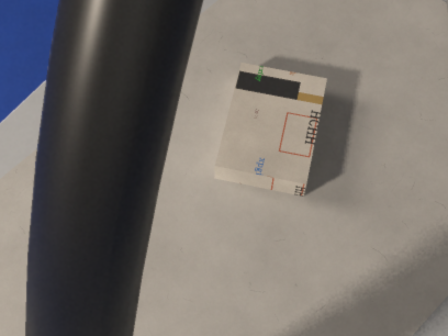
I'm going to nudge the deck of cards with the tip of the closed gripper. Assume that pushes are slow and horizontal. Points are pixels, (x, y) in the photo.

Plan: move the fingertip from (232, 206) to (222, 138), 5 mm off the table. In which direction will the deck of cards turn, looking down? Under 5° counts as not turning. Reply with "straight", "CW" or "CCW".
CW
